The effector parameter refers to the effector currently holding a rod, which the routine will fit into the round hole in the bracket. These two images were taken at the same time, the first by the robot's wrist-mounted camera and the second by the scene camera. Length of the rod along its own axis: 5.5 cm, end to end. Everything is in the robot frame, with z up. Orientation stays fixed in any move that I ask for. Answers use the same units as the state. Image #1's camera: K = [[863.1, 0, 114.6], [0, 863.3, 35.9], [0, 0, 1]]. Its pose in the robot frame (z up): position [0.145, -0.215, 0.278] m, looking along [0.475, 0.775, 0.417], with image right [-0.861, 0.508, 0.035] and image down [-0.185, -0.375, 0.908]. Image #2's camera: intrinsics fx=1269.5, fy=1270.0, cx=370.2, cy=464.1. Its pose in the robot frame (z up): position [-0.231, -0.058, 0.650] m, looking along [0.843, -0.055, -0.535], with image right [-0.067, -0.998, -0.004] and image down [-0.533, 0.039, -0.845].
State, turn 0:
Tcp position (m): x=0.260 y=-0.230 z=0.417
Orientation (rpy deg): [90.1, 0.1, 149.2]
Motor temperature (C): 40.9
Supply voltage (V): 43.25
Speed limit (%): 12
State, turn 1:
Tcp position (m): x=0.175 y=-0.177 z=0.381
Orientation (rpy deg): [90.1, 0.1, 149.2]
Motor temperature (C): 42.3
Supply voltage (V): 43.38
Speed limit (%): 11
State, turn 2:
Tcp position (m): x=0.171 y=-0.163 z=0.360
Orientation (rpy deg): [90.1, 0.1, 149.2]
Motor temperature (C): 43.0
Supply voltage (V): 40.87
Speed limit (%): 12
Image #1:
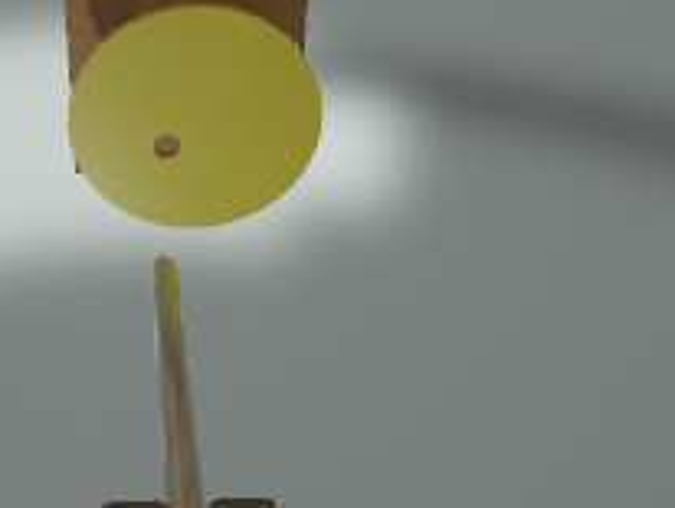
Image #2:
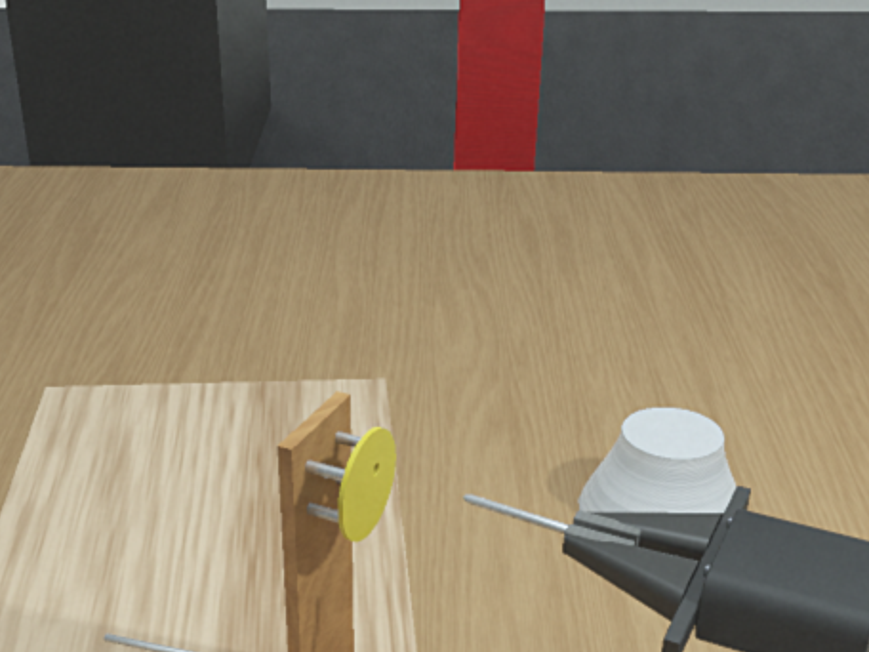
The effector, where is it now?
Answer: x=0.171 y=-0.163 z=0.360
